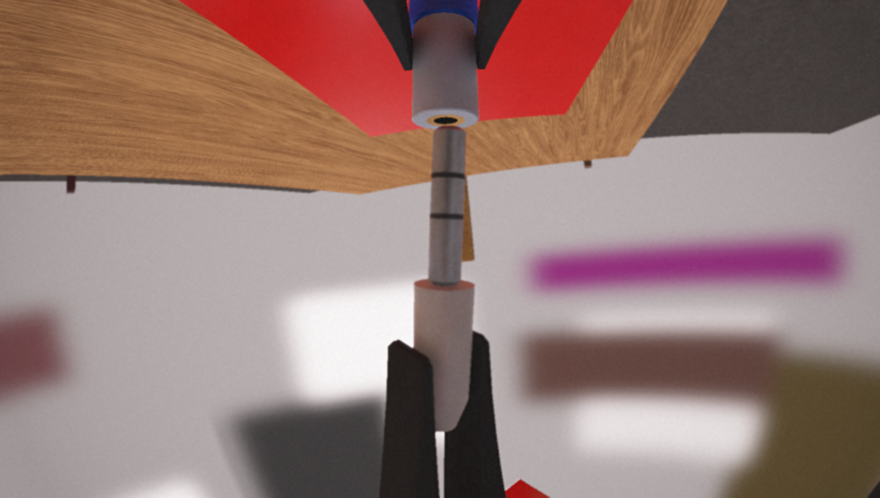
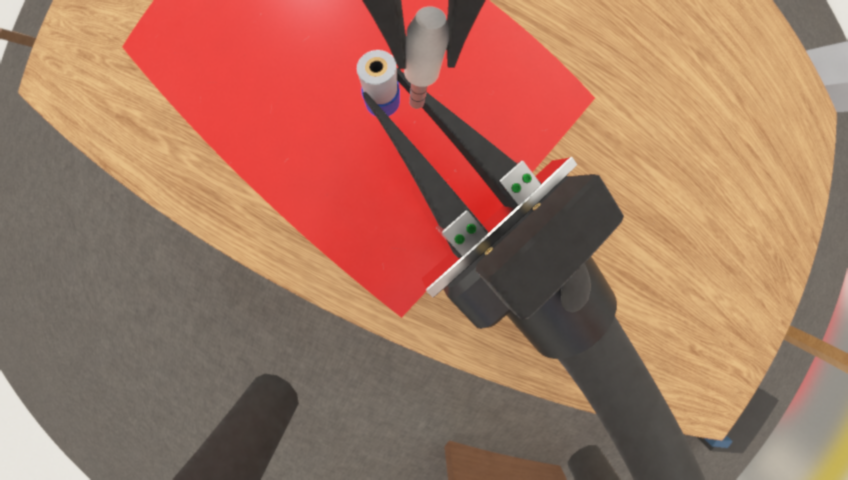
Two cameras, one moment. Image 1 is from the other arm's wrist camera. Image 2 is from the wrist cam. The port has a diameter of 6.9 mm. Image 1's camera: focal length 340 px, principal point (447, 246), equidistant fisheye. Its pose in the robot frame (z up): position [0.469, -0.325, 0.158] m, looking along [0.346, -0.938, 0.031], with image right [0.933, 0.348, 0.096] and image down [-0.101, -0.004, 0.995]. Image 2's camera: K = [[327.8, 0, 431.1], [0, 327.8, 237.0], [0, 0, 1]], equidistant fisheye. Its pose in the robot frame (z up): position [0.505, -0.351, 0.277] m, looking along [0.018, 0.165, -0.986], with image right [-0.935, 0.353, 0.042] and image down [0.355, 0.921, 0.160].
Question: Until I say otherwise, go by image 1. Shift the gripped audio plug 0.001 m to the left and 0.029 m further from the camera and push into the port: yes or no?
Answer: No. Swing the gripped audio plug's tail end 3° to the right and 2° nearer to the camera, pivoting on its tip. Then make that move, and guide it straight in.
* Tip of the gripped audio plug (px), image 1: (449, 128)
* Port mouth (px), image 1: (445, 120)
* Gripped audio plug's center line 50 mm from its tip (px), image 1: (441, 377)
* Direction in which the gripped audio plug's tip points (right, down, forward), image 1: [0.04, -1.00, -0.09]
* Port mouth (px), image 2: (376, 66)
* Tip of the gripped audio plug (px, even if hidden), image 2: (416, 102)
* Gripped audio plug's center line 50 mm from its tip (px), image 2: (426, 40)
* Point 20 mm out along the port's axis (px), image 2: (373, 47)
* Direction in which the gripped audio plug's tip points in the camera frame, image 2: [-0.10, -0.03, 0.99]
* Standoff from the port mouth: 0.011 m
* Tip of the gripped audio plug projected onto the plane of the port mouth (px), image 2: (415, 110)
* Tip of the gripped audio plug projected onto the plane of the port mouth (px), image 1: (448, 76)

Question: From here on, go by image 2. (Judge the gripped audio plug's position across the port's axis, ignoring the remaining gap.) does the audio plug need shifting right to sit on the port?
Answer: no

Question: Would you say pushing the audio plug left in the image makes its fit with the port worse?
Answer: No

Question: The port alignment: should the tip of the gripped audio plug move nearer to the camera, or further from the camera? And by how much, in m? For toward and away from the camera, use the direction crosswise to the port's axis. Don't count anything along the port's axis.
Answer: Further, 0.024 m

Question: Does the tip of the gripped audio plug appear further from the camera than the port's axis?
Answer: No

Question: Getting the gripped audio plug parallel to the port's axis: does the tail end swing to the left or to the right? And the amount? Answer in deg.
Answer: Left, 1°

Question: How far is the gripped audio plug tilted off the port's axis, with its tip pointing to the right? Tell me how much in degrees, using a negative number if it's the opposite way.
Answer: -1
